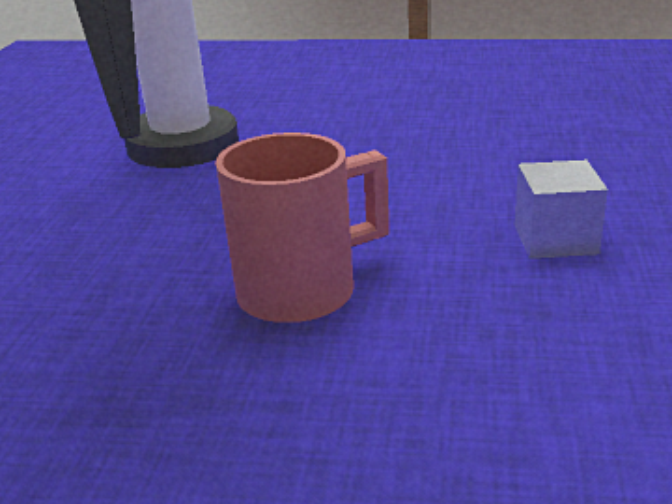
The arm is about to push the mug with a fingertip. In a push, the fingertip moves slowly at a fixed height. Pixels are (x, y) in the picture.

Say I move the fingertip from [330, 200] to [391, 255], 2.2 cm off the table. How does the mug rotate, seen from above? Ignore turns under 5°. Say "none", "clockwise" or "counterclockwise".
clockwise
